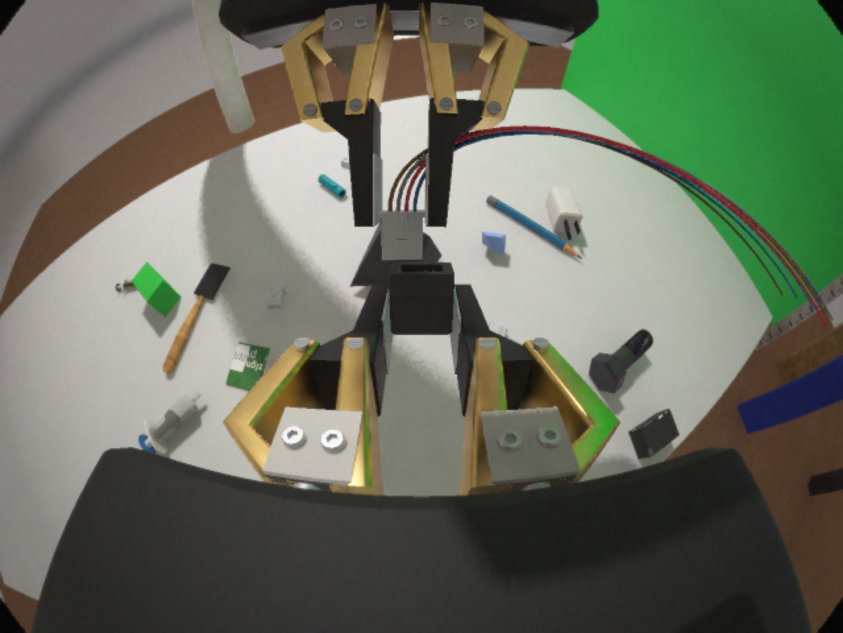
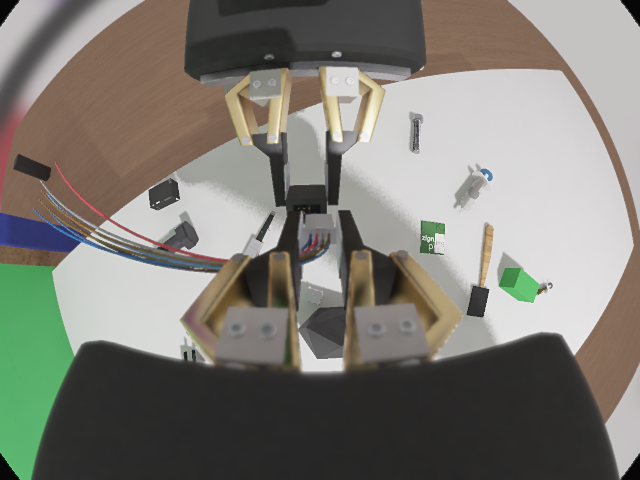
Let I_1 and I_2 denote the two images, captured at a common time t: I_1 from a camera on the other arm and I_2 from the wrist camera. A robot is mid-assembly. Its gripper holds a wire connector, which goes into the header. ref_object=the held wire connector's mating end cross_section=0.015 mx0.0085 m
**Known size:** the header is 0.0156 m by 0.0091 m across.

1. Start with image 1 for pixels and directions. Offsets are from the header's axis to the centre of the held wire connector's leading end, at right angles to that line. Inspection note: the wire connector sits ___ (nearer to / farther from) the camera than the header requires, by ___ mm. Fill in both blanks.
Farther from, 4.5 mm
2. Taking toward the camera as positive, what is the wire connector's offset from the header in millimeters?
-4.5 mm
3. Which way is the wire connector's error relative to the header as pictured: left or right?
Left
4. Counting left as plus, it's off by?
6.8 mm
